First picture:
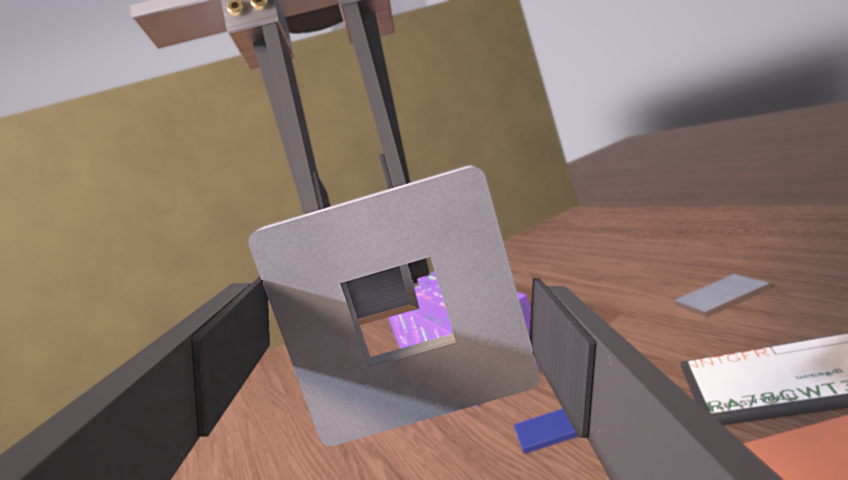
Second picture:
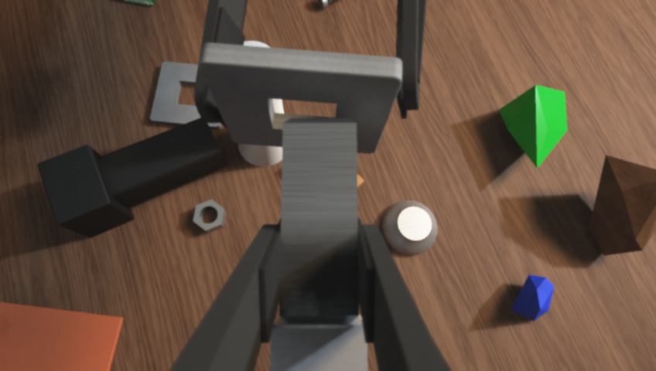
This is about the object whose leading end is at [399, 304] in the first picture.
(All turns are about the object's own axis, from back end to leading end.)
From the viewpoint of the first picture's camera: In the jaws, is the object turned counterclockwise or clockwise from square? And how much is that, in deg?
counterclockwise, 17 degrees

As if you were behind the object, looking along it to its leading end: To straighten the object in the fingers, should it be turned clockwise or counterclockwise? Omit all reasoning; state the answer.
clockwise

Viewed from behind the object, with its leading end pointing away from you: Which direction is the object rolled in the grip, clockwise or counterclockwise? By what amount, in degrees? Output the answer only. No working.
counterclockwise, 17 degrees

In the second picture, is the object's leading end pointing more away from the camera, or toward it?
toward

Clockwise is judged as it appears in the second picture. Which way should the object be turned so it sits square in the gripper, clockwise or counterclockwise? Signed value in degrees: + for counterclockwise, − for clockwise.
17
